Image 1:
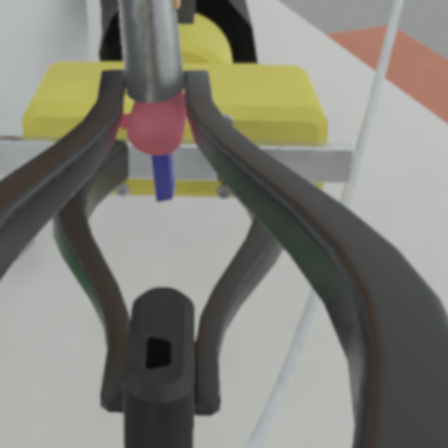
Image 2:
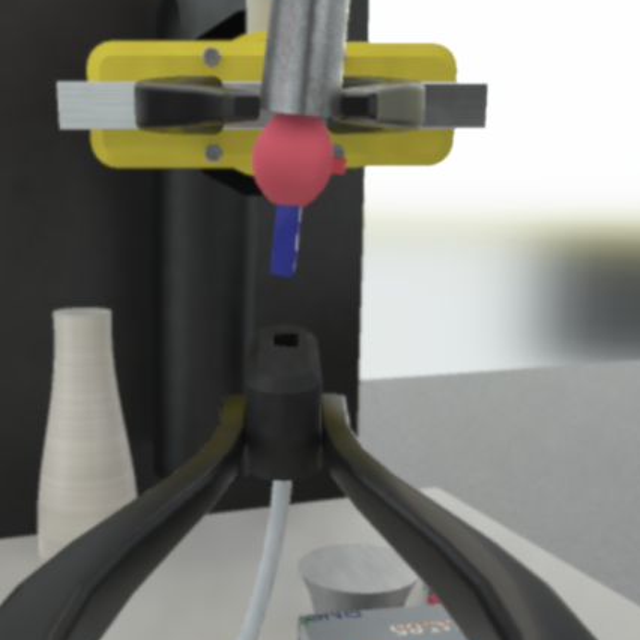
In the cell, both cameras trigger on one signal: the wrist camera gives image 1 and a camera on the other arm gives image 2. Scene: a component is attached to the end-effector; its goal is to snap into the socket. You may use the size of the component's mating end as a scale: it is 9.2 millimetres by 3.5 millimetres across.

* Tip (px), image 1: (166, 192)
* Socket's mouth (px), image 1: (158, 351)
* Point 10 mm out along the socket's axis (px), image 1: (158, 305)
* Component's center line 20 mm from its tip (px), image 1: (157, 106)
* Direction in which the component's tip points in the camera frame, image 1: [0.10, 0.94, 0.32]
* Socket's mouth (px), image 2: (285, 338)
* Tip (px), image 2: (282, 270)
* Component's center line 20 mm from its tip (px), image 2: (296, 140)
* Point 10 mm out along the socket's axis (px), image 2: (285, 288)
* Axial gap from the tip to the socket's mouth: 19.7 mm
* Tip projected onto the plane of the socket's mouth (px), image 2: (282, 388)
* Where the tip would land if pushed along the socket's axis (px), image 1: (165, 273)

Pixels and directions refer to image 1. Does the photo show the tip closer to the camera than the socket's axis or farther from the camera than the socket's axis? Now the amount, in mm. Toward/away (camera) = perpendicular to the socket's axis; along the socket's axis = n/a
28.6 mm farther

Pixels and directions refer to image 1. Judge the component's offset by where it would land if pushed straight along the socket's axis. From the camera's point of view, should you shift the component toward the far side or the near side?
The near side

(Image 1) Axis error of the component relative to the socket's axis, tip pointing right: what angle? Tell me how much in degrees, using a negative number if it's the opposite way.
6

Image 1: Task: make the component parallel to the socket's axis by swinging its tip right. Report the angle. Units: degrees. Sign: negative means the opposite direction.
-6

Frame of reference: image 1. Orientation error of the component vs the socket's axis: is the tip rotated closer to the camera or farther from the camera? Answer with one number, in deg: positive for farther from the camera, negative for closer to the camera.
0

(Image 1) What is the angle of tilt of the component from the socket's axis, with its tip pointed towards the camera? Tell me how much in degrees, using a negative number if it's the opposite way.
0

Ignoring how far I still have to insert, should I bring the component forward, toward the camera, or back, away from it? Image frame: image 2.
I should bring it back.

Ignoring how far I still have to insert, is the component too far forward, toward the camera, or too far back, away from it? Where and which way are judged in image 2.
It's too far forward.

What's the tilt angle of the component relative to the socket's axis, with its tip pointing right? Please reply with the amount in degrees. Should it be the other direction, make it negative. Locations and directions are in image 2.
-6

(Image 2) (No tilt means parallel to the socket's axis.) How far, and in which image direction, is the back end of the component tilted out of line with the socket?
6° to the right
